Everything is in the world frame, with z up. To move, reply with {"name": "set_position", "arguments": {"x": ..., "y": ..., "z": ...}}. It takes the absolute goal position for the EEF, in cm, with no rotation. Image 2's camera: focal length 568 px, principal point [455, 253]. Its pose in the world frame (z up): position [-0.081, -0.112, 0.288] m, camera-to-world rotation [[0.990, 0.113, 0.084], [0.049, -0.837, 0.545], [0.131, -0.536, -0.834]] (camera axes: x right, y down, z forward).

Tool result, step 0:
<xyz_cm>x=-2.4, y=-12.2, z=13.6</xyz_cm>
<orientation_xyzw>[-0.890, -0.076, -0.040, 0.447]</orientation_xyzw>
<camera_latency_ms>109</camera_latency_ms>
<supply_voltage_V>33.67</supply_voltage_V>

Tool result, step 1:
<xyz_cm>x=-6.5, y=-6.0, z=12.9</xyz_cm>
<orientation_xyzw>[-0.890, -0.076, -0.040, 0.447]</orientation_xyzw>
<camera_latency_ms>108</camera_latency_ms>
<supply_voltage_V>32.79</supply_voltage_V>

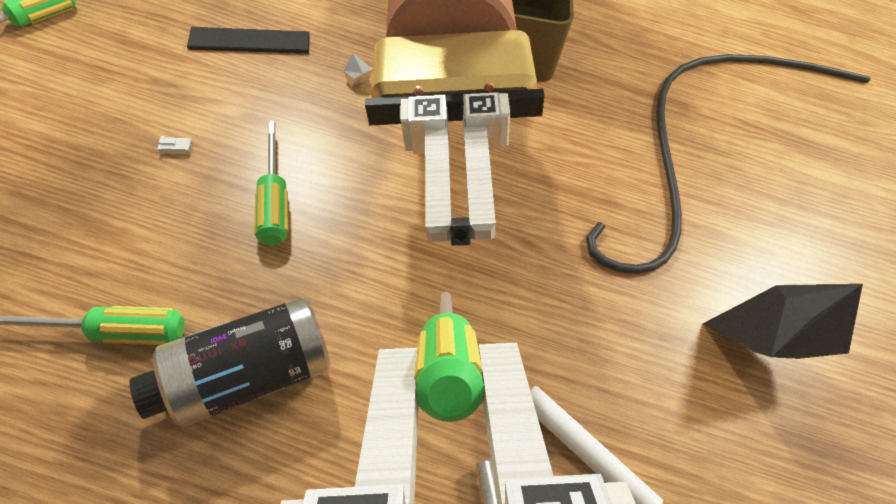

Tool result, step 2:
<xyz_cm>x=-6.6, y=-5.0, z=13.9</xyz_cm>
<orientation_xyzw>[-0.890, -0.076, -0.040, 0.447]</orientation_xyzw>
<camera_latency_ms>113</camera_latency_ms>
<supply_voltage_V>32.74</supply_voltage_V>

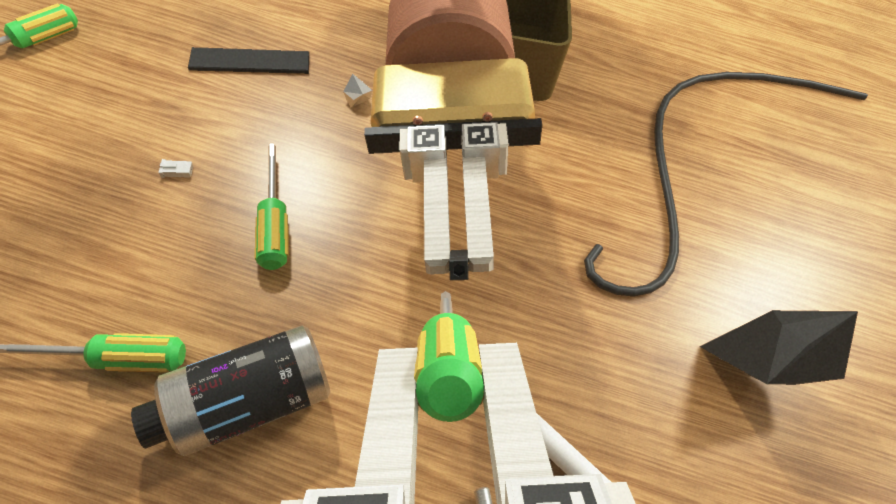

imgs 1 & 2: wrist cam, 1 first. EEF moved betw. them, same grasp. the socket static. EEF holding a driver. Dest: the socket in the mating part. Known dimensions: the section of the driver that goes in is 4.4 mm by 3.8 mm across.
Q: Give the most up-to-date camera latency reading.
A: 113 ms
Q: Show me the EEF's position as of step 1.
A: x=-6.5, y=-6.0, z=12.9
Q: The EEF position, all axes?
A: x=-6.6, y=-5.0, z=13.9
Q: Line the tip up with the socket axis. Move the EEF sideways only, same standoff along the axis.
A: {"name": "set_position", "arguments": {"x": -6.2, "y": -4.3, "z": 14.6}}
